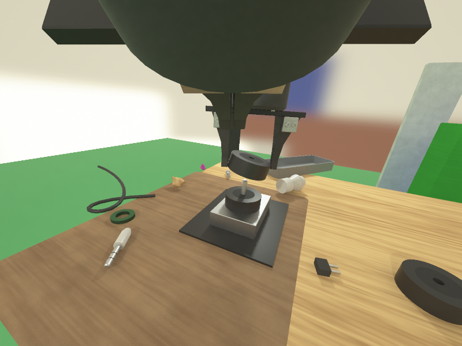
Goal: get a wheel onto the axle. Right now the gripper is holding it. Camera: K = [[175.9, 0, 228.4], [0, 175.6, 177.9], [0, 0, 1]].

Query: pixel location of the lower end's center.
(246, 171)
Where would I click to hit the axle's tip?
(244, 179)
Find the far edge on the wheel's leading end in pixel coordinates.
(246, 166)
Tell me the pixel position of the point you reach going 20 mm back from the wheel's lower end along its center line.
(251, 158)
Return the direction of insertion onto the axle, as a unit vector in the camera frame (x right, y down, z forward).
[-0.06, 0.93, 0.37]
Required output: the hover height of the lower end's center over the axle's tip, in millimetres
18.5 mm
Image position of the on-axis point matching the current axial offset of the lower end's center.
(246, 168)
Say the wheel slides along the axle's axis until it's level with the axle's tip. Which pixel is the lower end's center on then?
(245, 183)
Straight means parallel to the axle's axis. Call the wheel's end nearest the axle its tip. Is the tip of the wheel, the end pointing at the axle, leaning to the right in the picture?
No
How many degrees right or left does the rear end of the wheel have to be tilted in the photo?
14° left.
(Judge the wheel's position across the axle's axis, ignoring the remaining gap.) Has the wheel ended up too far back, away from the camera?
No
